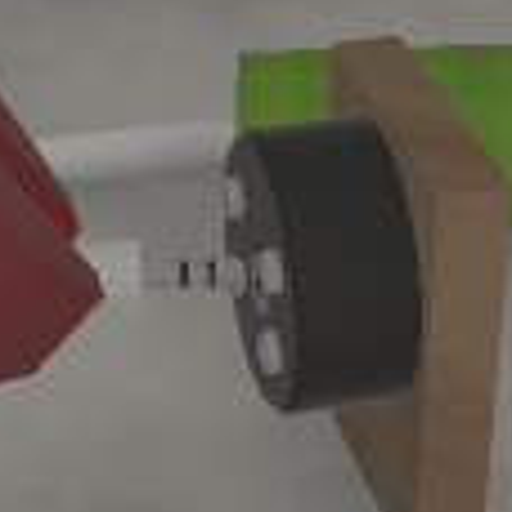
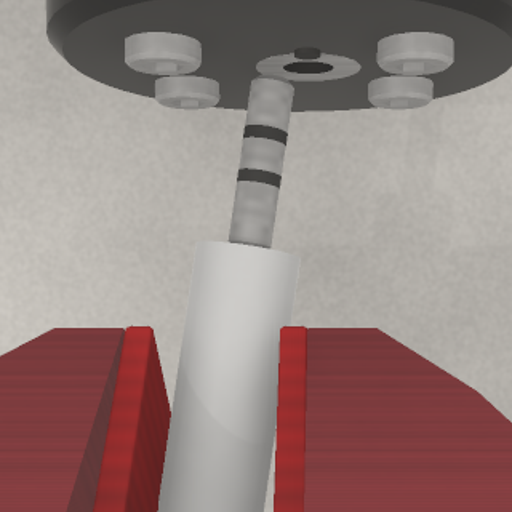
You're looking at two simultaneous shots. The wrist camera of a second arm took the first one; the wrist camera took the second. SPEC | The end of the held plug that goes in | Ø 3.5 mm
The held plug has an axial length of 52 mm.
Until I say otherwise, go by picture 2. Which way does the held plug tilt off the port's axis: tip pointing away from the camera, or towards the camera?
away
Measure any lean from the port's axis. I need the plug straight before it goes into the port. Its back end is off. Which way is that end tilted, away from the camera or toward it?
Toward the camera.
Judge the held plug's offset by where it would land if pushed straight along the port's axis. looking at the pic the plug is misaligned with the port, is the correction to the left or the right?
to the right
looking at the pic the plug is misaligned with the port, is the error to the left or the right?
to the left
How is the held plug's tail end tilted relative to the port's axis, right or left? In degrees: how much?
left, 8°
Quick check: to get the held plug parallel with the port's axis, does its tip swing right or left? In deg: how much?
left, 8°
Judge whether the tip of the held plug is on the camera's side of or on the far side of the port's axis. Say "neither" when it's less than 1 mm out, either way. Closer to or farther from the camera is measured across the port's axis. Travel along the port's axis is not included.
neither
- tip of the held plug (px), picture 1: (246, 272)
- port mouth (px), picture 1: (259, 283)
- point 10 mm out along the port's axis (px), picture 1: (182, 293)
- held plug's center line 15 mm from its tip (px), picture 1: (130, 274)
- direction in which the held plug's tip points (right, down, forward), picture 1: [1.00, -0.01, 0.02]
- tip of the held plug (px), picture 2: (273, 79)
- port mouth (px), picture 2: (308, 67)
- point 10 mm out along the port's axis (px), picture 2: (308, 192)
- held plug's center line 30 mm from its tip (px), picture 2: (220, 446)
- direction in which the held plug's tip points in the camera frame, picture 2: [0.15, -0.99, -0.01]
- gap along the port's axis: 0.9 mm
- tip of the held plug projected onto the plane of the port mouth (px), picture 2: (273, 67)
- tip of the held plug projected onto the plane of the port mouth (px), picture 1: (253, 271)
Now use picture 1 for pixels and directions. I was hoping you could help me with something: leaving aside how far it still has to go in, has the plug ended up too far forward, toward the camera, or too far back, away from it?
back
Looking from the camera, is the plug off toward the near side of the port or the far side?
Far side
